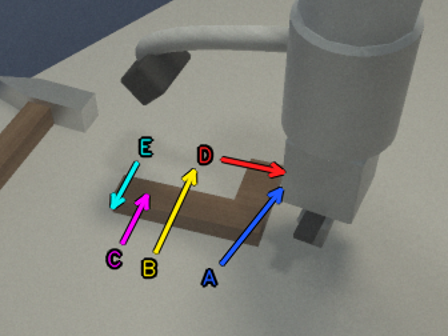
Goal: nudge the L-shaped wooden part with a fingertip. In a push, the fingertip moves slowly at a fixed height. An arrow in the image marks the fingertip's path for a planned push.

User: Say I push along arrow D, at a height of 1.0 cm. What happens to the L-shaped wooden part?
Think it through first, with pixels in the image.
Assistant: The push goes from [222, 159] to [282, 172].
In the image, it goes mostly right.
The center of mass is at [209, 203].
The push's line passes above the center of mass.
Pushing right, above the center of mass, turns it clockwise.
Answer: It slides, and turns clockwise by about 25° (seen from above).
